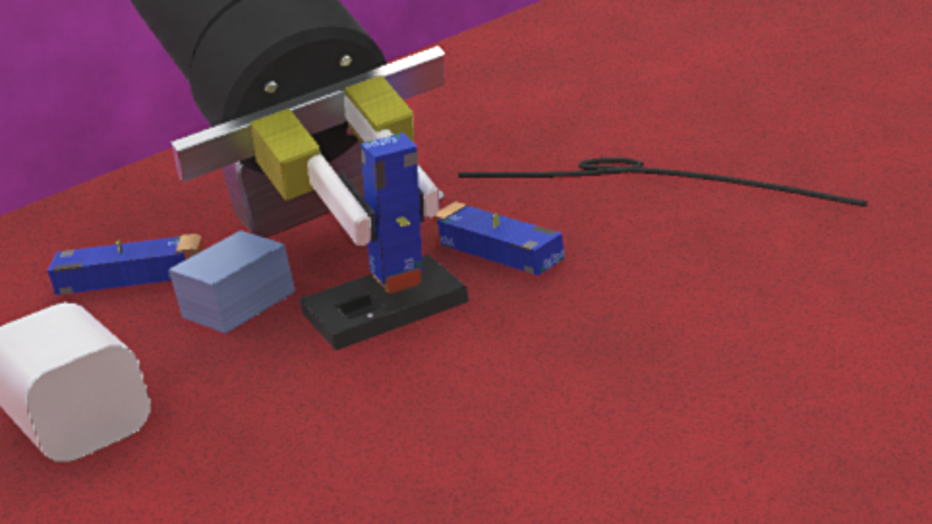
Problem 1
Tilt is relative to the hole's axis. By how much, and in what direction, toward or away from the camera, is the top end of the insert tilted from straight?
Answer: 6° toward the camera
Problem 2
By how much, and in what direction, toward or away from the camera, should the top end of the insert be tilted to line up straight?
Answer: 6° away from the camera
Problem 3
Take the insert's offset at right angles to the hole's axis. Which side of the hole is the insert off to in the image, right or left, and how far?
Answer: Right, 16.7 mm
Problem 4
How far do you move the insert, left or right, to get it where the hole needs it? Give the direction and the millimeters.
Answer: 16.7 mm left
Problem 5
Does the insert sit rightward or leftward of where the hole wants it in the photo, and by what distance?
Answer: Rightward, 16.7 mm
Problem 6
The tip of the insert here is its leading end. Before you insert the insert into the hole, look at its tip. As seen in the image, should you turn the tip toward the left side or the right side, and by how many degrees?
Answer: The right side, 6 degrees
